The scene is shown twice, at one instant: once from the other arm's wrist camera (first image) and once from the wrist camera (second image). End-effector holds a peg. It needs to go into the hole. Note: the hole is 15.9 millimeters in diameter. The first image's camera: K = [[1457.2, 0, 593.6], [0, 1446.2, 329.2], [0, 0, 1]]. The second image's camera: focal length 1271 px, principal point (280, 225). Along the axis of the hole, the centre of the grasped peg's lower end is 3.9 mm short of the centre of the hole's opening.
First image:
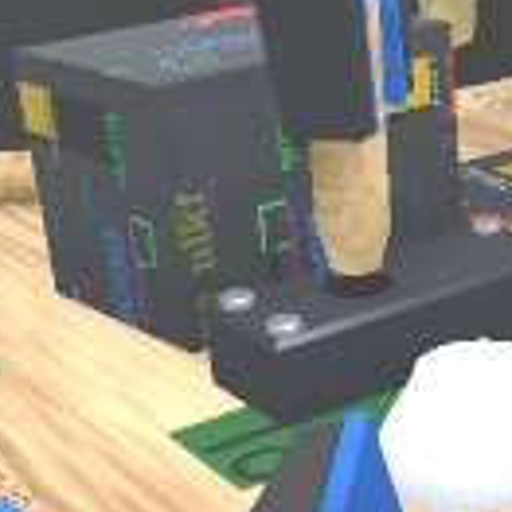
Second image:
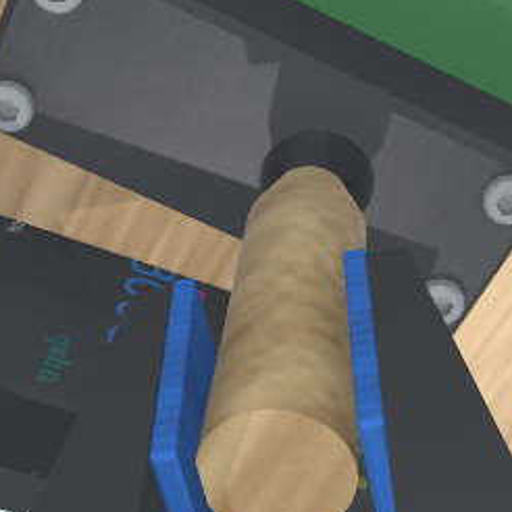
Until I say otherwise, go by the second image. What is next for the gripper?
Shift the peg 0.7 mm right and 0.8 mm closer to the camera. Then guide it straight in.
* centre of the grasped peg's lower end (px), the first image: (355, 266)
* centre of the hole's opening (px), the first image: (358, 284)
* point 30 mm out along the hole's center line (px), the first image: (346, 152)
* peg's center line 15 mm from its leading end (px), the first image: (351, 201)
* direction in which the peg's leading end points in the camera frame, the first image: [-0.01, 0.92, 0.40]
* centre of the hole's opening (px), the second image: (316, 181)
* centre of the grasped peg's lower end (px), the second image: (310, 200)
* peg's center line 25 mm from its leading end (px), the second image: (298, 296)
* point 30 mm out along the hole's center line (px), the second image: (305, 301)
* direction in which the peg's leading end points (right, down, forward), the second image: [0.08, -0.48, 0.88]
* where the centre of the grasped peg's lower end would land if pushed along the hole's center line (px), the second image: (311, 186)
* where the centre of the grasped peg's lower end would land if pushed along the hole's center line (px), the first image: (357, 283)
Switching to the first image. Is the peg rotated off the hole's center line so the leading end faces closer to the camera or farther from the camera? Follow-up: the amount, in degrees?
0 deg
